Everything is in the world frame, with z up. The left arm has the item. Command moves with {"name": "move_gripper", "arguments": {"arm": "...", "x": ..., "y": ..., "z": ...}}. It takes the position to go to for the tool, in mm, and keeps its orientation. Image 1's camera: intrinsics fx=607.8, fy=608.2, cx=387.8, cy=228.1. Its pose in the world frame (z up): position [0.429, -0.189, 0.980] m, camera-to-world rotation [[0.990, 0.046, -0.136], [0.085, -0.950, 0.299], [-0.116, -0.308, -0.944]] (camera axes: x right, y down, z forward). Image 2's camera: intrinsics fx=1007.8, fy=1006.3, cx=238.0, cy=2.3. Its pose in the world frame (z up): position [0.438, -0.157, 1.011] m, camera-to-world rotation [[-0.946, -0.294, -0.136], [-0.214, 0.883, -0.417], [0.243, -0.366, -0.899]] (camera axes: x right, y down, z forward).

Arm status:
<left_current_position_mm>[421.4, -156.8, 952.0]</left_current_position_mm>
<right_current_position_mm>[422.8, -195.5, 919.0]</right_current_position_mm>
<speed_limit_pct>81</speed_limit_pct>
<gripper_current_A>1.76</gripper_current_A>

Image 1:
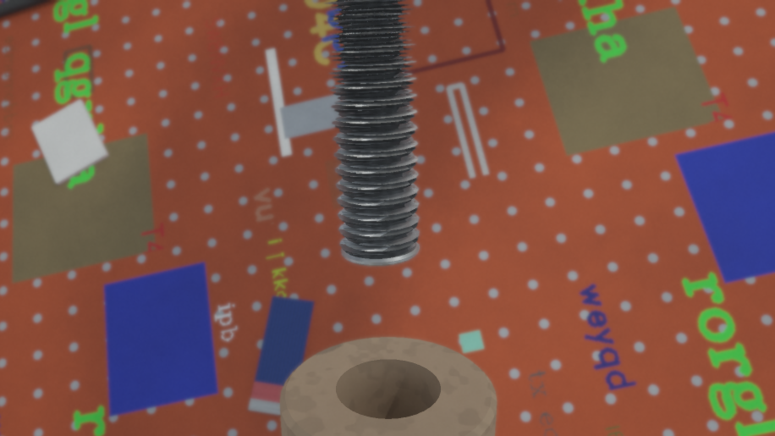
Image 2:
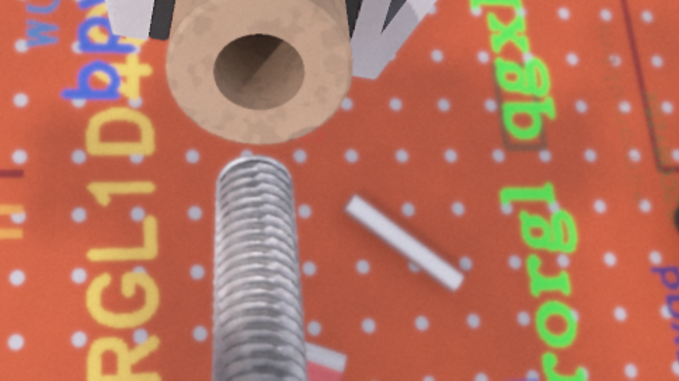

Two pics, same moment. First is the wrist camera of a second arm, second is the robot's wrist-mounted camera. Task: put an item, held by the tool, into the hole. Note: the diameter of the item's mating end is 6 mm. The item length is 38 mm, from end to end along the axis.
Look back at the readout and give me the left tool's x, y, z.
[421.4, -156.8, 952.0]
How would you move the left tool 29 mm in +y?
{"name": "move_gripper", "arguments": {"arm": "left", "x": 421.4, "y": -127.8, "z": 952.0}}
